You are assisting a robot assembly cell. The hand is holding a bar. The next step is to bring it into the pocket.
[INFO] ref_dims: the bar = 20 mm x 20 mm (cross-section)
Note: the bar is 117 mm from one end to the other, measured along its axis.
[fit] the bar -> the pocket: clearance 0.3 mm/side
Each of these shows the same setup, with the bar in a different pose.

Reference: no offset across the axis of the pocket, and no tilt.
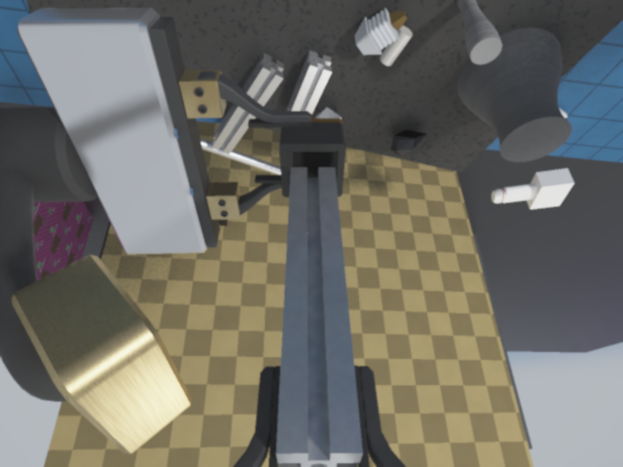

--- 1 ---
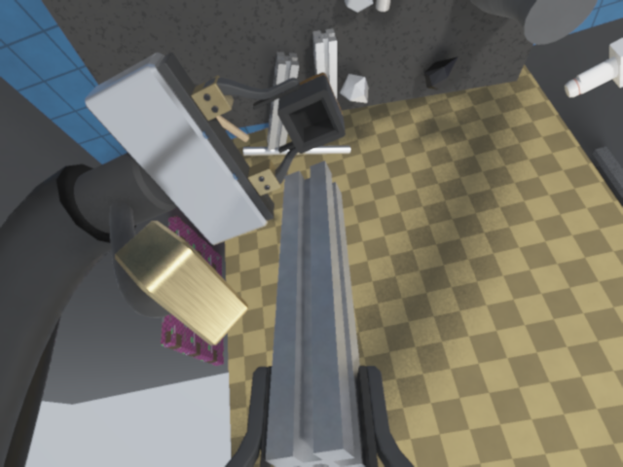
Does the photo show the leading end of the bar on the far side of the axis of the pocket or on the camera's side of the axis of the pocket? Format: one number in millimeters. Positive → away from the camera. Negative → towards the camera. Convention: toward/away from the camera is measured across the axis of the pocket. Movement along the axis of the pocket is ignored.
0.1

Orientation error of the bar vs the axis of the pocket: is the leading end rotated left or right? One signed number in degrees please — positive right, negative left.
0.0

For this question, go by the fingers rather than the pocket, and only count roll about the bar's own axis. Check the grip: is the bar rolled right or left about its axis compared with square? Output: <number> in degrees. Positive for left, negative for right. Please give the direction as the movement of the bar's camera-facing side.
24.6

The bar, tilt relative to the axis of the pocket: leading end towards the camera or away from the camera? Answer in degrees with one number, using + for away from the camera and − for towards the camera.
-0.1
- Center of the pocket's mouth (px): (312, 123)
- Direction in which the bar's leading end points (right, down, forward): [-0.01, -0.70, 0.71]

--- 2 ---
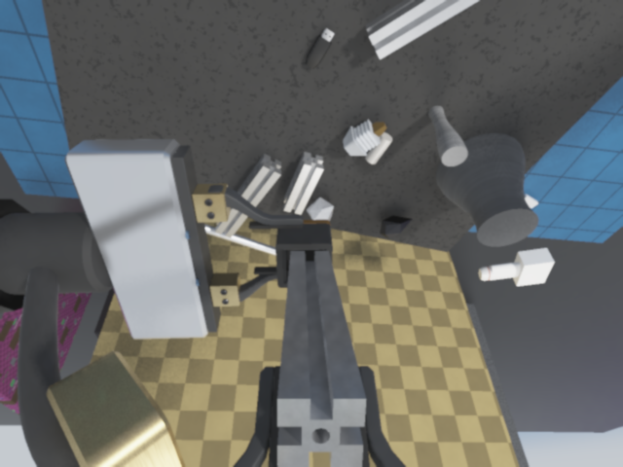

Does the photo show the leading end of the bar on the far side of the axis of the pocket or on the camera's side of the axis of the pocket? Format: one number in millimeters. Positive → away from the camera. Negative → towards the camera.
-6.2

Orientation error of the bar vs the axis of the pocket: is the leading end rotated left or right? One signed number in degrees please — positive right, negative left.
-0.7

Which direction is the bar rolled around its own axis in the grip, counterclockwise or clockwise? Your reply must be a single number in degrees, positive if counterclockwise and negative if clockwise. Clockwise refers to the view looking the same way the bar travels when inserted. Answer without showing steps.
-1.2

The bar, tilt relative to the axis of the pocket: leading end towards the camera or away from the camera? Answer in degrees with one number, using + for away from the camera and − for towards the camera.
19.1
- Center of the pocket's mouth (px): (304, 266)
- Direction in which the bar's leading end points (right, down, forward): [-0.02, -0.25, 0.97]

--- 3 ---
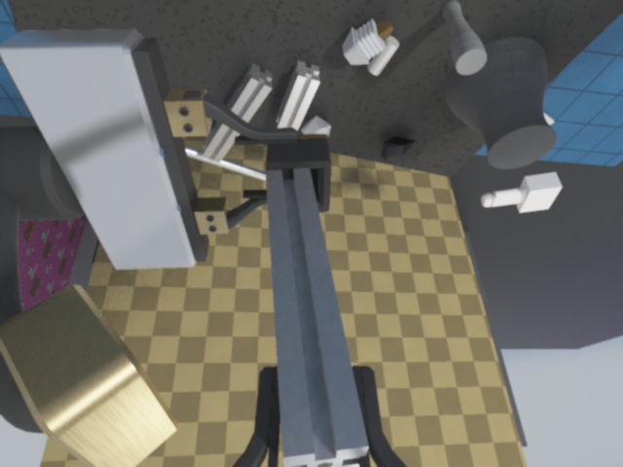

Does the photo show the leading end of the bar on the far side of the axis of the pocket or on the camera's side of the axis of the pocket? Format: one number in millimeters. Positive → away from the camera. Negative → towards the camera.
-5.6

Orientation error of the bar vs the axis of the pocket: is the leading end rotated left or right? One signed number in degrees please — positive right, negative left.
-5.2

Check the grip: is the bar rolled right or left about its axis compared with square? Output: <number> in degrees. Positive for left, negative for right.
0.0

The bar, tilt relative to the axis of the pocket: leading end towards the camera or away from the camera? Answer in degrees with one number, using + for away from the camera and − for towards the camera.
0.5
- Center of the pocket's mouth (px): (299, 188)
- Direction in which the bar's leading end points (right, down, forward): [-0.12, -0.69, 0.72]

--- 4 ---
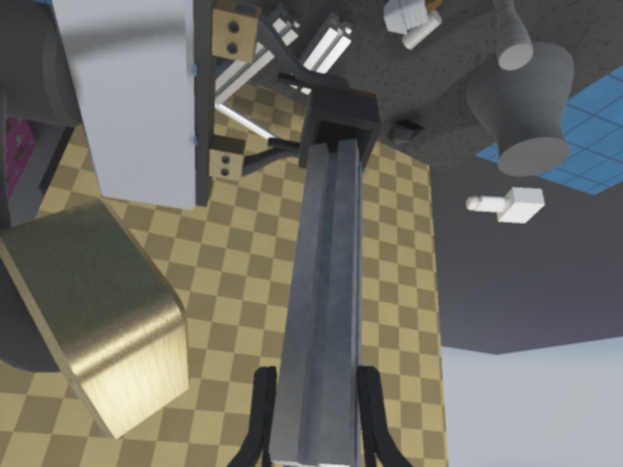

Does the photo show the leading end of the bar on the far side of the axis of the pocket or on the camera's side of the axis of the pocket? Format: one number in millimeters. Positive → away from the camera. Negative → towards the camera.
2.2

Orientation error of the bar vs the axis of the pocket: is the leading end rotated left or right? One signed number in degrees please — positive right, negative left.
3.5

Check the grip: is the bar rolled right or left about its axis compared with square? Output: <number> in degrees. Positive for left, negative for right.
14.4

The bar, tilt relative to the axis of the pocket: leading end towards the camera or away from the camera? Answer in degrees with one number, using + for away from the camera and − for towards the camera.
-5.1
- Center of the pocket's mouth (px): (337, 146)
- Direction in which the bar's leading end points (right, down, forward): [0.09, -0.80, 0.59]

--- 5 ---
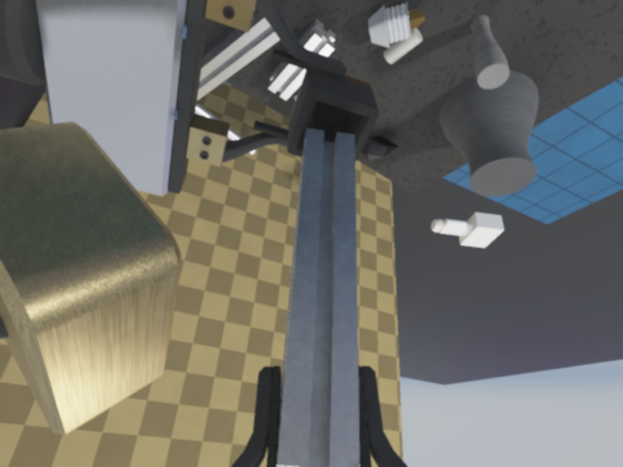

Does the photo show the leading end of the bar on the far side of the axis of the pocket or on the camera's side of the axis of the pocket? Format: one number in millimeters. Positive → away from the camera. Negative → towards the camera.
5.7

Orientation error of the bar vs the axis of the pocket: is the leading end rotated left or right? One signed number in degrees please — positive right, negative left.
4.9

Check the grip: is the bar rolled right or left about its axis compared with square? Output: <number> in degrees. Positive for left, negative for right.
-7.1

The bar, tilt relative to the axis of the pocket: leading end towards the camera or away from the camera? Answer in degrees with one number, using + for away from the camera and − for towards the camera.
-12.6
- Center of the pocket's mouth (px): (331, 132)
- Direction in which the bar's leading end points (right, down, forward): [0.06, -0.84, 0.54]

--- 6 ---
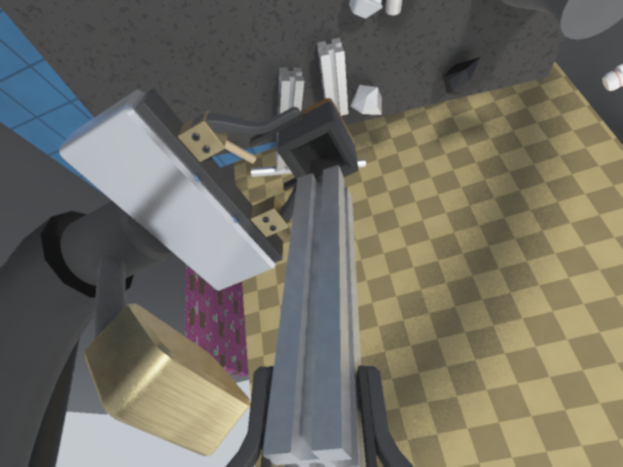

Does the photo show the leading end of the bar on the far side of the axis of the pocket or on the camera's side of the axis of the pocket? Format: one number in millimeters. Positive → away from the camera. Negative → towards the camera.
5.4

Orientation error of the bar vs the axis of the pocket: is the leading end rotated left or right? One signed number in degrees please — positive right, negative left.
3.2

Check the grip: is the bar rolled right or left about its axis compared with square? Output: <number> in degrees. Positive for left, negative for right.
22.2

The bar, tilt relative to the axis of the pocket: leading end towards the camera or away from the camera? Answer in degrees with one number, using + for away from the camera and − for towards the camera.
1.2
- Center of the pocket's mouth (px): (318, 159)
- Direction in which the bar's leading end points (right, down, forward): [0.05, -0.68, 0.73]

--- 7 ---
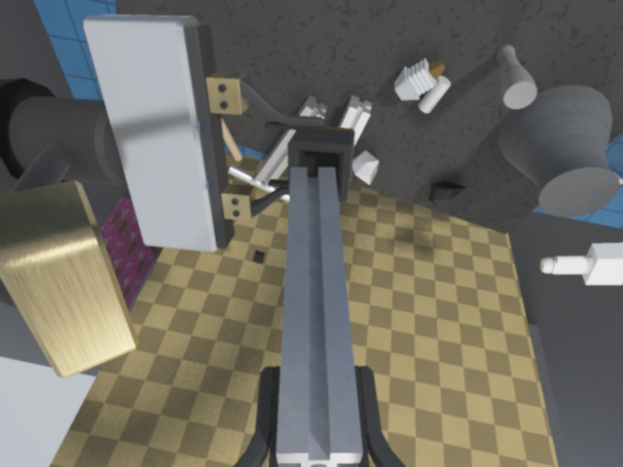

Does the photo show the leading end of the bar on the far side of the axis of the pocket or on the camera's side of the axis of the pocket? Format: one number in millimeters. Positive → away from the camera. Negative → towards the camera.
0.0

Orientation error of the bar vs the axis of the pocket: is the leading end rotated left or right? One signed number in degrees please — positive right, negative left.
-13.7

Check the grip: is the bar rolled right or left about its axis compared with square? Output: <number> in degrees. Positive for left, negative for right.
0.0

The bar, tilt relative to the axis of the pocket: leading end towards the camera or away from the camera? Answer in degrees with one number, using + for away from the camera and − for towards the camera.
-6.6
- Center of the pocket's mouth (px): (318, 172)
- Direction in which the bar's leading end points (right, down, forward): [-0.01, -0.70, 0.72]
